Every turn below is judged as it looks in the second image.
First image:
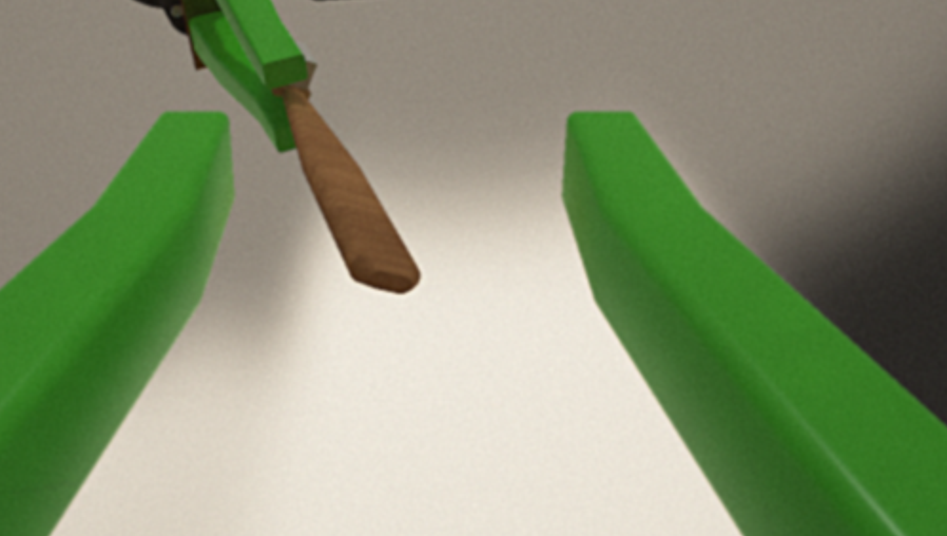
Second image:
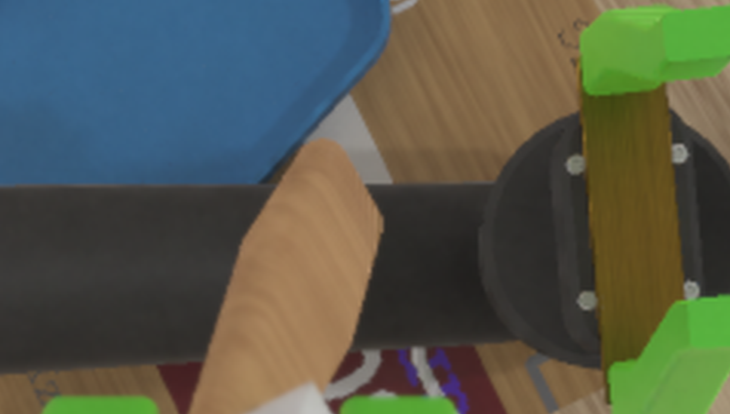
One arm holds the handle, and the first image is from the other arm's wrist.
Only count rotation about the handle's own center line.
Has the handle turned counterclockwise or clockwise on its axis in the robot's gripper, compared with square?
counterclockwise
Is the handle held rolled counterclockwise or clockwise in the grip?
counterclockwise
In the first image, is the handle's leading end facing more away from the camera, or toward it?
toward
